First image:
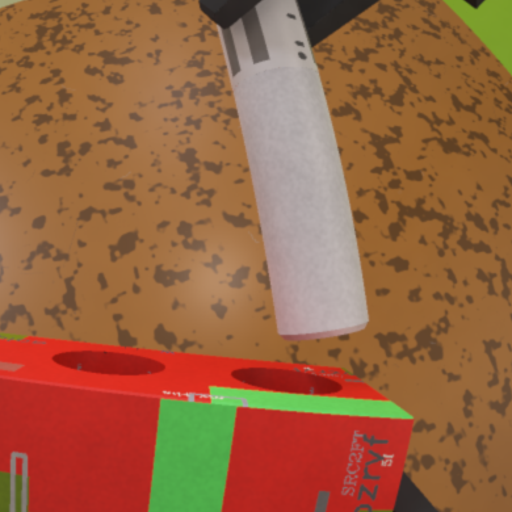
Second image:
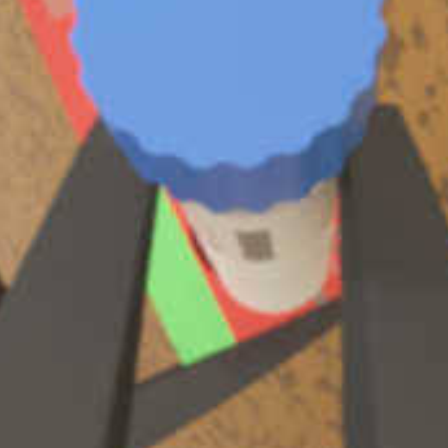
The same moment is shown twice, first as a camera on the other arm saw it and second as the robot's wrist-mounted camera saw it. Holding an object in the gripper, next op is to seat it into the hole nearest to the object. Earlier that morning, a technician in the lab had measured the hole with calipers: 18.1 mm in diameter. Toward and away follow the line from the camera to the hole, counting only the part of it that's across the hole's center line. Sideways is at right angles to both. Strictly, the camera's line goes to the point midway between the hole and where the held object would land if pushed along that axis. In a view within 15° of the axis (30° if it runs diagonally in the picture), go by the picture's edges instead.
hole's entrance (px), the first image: [286, 379]
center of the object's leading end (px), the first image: [324, 333]
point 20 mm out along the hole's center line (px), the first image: [301, 252]
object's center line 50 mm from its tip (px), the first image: [264, 39]
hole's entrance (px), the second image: [253, 224]
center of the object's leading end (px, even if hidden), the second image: [273, 260]
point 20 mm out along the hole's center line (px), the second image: [253, 232]
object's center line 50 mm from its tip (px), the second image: [255, 164]
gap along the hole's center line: 8 mm
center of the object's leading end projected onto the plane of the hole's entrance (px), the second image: [272, 255]
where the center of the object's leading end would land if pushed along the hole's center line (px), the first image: [317, 381]
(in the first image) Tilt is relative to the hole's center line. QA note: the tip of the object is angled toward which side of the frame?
Right
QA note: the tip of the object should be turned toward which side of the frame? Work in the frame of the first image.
Left
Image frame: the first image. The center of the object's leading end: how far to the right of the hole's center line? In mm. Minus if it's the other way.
+5
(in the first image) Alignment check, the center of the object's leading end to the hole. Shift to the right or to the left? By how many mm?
left, 5 mm
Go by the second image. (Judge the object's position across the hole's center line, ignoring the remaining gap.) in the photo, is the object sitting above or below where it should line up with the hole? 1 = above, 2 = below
2
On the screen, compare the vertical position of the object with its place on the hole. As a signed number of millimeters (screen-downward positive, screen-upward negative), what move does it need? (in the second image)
-5 mm
